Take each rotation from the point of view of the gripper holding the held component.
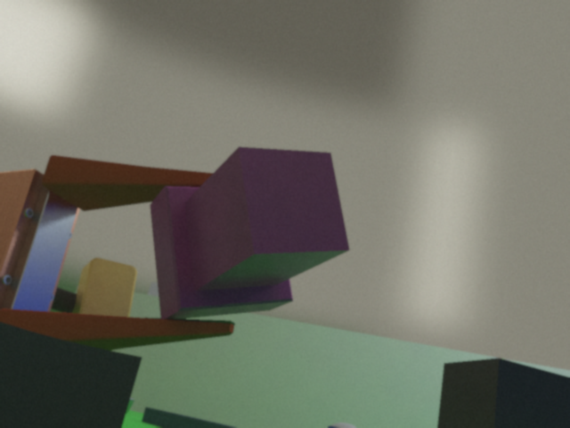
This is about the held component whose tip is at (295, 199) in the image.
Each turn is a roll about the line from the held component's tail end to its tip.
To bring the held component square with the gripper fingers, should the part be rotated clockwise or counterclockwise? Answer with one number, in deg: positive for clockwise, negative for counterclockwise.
-18
